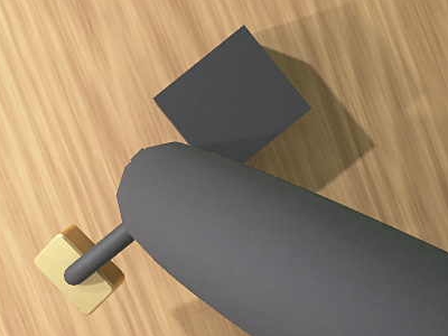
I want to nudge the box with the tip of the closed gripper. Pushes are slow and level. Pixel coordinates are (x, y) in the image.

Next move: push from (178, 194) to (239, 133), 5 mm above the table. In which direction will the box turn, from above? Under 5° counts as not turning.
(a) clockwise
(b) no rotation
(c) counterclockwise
c
